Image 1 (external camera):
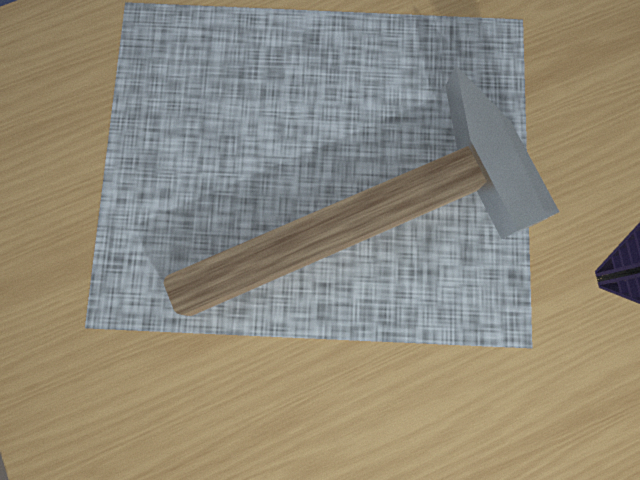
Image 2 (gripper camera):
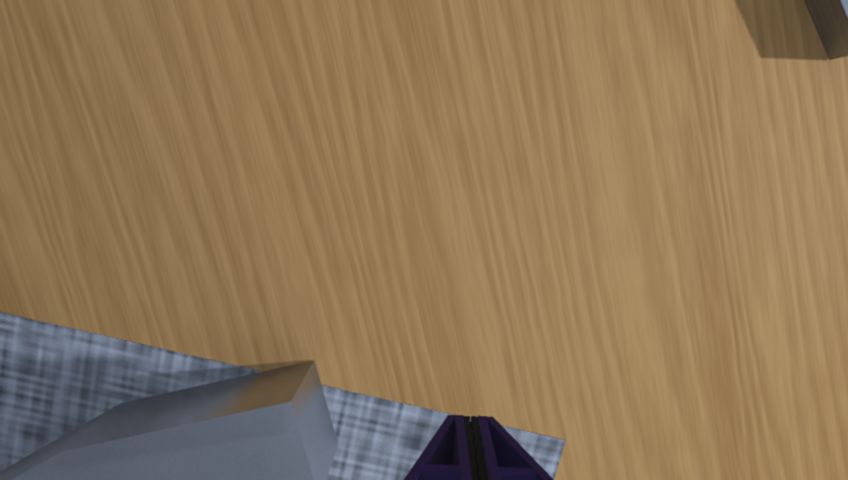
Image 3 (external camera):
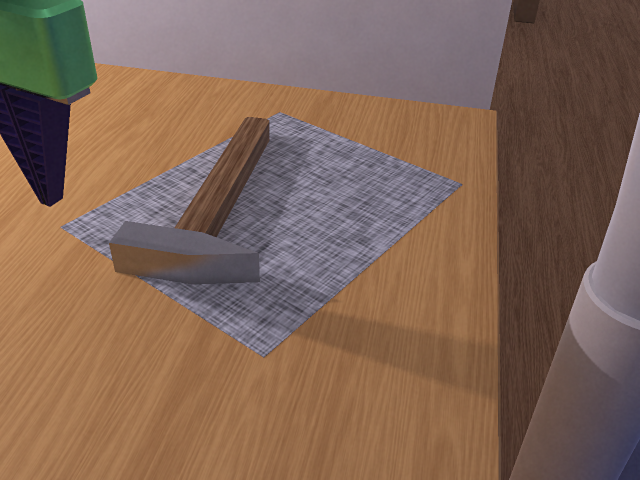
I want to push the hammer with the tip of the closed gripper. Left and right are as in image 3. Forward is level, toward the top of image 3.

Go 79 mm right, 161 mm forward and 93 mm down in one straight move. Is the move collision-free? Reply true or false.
false
